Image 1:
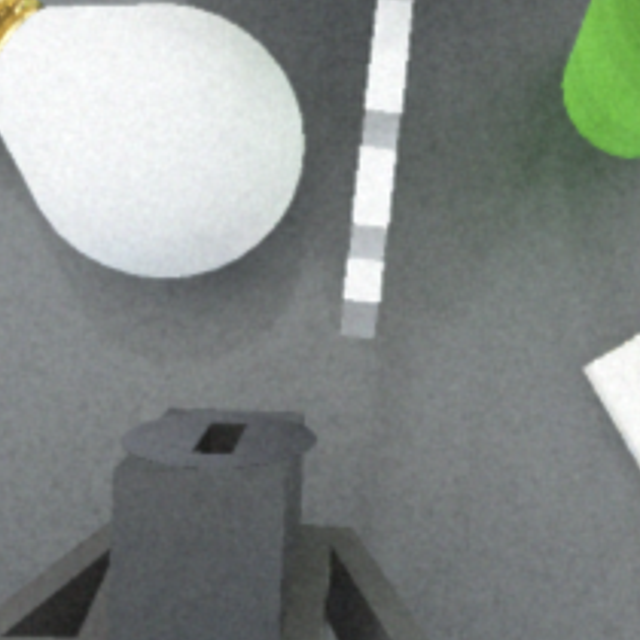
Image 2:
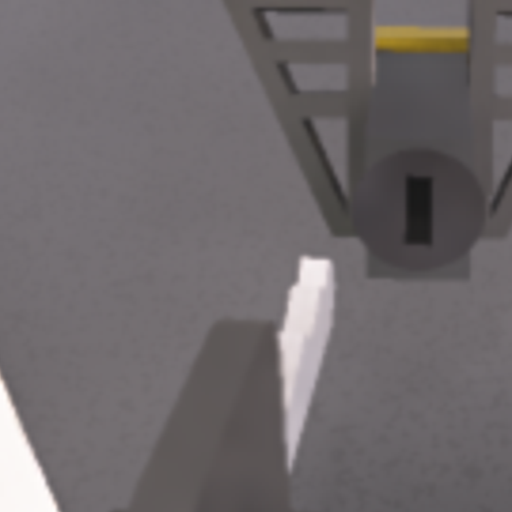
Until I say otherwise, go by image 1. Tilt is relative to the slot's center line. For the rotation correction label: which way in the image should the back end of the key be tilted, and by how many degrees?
Left, 4°

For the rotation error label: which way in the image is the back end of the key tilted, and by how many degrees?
Right, 4°

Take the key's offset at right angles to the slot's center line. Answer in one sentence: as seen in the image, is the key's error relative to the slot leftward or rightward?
Its error is rightward.

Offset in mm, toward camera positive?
-3 mm
